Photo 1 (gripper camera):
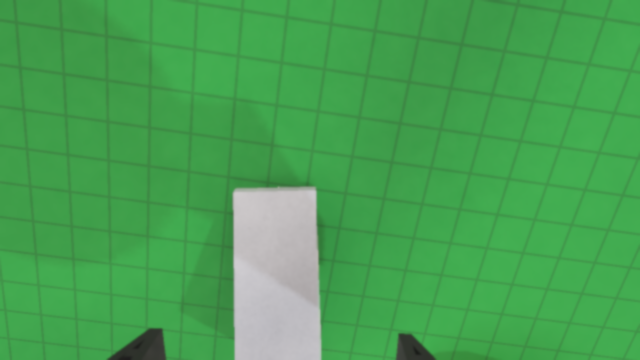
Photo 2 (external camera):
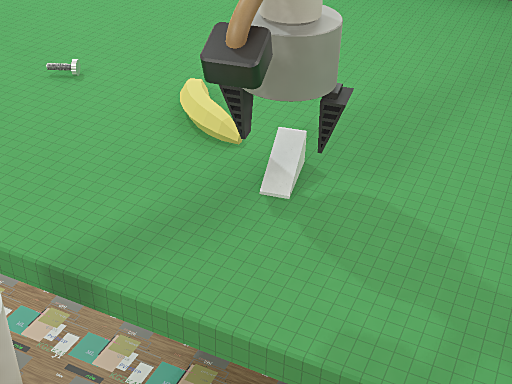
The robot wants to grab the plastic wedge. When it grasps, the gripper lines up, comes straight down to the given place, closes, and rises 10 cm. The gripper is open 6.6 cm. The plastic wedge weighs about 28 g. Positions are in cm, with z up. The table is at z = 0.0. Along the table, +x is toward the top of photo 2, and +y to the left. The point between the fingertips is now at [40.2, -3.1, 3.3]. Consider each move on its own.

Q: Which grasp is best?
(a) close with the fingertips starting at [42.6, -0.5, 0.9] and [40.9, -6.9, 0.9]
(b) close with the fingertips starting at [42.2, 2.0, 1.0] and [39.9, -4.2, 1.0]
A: (a)
